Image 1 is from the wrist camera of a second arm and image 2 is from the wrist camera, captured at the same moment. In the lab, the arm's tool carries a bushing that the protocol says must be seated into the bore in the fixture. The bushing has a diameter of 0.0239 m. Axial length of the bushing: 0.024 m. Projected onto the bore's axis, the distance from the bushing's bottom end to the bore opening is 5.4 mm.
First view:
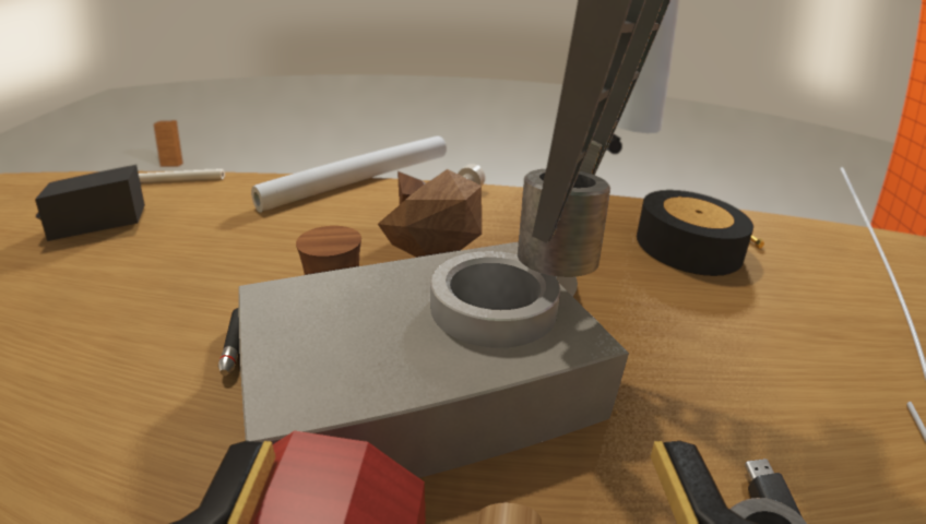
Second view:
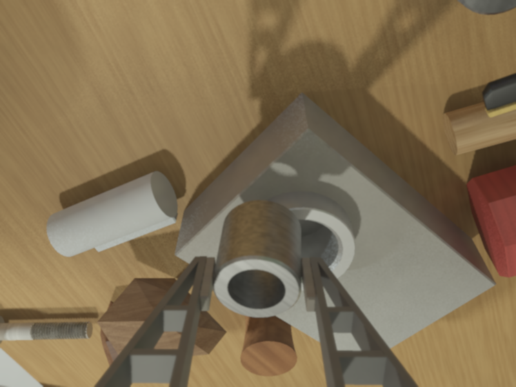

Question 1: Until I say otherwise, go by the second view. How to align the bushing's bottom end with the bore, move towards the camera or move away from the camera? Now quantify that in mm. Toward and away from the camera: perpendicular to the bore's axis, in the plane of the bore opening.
away, 14.5 mm
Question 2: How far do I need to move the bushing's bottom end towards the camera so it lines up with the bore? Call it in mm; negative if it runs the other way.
-14.5
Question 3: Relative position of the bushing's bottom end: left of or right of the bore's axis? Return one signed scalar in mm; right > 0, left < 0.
-11.6
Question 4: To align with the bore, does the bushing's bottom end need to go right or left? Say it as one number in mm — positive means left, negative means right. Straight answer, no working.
-11.6
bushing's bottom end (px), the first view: (558,258)
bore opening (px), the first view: (496,281)
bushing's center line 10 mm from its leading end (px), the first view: (562,225)
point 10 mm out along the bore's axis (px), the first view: (498,250)
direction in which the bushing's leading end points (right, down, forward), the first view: [-0.04, 0.90, 0.43]
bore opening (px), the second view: (299,252)
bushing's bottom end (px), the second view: (261,231)
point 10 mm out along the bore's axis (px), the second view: (301,274)
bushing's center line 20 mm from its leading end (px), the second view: (257,279)
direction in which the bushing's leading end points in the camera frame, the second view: [0.07, -0.60, 0.80]
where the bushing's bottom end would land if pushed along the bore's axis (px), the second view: (261,219)
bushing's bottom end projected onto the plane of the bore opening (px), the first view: (555,274)
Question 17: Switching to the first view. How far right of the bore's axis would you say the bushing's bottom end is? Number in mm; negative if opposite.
16.9
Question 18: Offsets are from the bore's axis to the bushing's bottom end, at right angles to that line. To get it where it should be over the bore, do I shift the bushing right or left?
left
